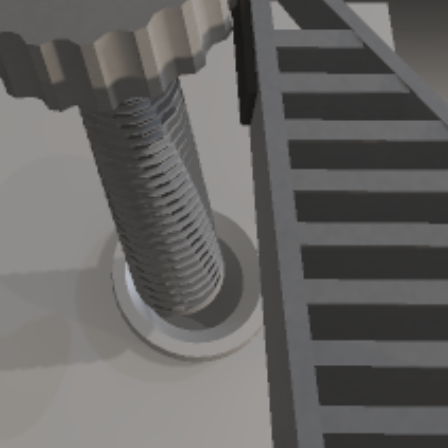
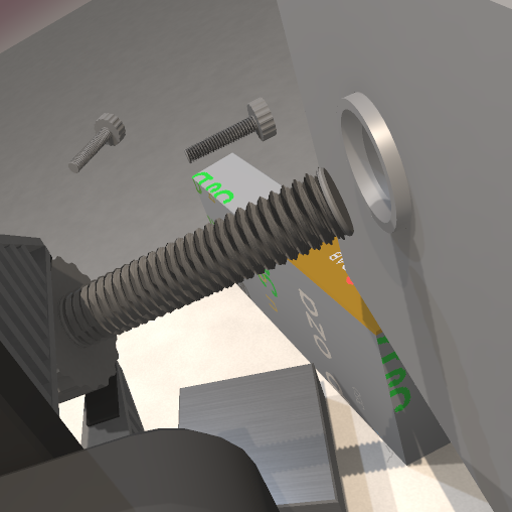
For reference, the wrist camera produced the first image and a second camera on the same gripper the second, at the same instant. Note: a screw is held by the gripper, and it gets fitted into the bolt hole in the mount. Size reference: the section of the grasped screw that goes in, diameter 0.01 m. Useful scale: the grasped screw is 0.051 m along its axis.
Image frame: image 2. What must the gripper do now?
Tilt the screw's tail end 4° up in the image and 15° toward the camera, pivoting on its tip. Shift the screw 2.7 mm up in the image and 0.6 mm away from the camera. Then push it straight in.
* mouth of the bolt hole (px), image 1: (193, 272)
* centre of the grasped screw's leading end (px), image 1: (179, 275)
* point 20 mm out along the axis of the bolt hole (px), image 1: (206, 195)
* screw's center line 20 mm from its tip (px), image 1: (148, 162)
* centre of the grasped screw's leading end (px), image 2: (338, 200)
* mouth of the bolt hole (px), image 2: (364, 166)
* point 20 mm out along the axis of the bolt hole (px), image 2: (212, 229)
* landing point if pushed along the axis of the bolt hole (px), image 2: (373, 186)
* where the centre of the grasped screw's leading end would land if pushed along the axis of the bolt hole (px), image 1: (177, 289)
